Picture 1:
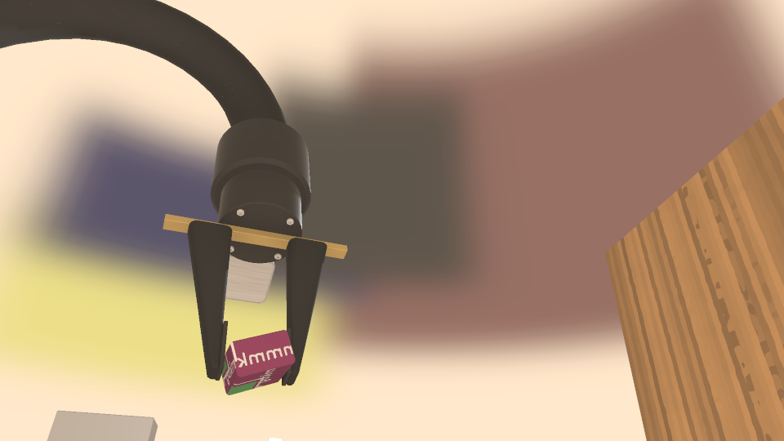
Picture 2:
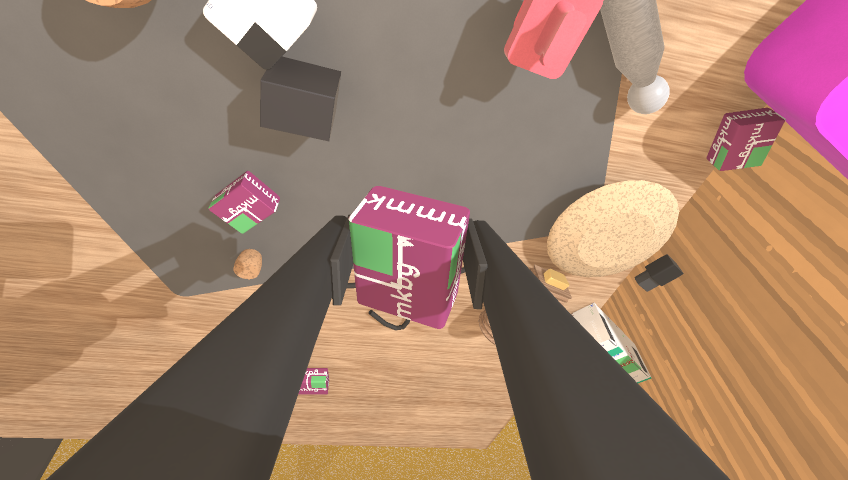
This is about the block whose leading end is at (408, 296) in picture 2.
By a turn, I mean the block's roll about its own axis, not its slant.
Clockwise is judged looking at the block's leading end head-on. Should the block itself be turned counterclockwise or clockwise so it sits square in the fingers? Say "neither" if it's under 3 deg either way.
clockwise
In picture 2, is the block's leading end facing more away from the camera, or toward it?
away
